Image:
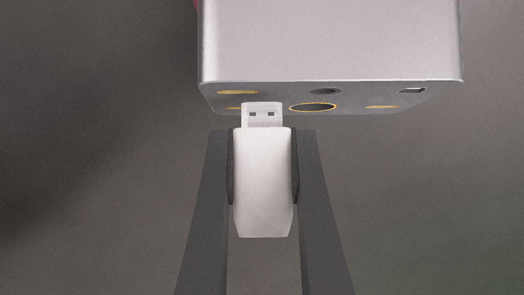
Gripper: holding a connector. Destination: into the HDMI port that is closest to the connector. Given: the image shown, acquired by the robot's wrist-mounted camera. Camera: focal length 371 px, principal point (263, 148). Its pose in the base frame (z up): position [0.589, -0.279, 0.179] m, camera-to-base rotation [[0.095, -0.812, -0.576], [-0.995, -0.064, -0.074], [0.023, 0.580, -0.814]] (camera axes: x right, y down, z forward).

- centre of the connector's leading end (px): (261, 102)
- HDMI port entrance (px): (237, 92)
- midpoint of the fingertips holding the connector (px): (262, 138)
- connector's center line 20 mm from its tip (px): (262, 160)
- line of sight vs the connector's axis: 79 deg
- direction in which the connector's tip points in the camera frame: [-0.01, -1.00, 0.07]
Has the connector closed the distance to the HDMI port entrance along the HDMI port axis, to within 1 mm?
no
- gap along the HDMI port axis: 4.4 mm
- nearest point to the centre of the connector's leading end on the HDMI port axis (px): (238, 104)
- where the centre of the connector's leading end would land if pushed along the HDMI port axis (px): (261, 90)
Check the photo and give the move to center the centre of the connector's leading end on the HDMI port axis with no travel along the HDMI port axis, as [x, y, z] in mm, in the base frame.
[-2.2, 8.1, -1.7]
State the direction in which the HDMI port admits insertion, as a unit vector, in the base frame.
[0.77, 0.07, -0.64]
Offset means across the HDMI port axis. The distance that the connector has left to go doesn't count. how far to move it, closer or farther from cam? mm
farther, 2.3 mm
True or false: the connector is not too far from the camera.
True
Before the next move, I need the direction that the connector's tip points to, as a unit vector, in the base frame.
[0.77, 0.07, -0.64]
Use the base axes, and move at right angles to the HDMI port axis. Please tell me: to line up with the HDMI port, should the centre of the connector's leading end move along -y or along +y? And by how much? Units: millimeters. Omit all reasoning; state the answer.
8.1 mm +y
